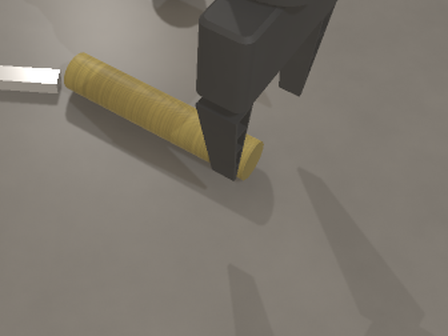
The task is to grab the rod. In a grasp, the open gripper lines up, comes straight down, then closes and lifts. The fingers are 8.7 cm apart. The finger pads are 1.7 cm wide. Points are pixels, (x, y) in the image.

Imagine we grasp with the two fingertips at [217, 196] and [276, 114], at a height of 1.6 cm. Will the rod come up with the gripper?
Yes
